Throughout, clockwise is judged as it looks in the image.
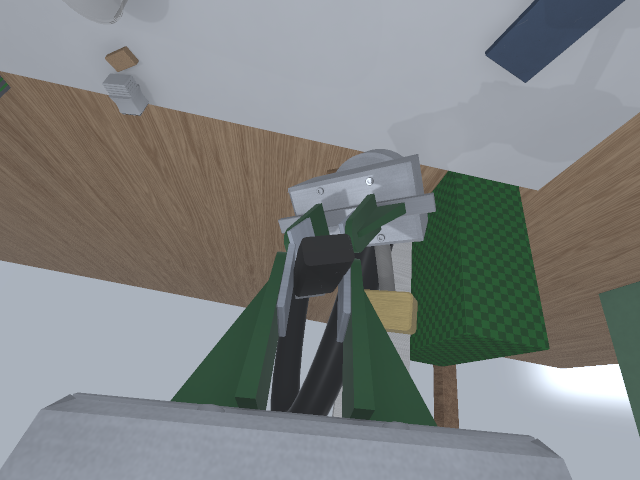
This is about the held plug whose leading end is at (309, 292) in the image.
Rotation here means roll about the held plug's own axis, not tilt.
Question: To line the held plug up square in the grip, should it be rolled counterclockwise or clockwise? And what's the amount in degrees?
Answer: clockwise, 14.7°

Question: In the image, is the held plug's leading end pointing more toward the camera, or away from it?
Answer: away
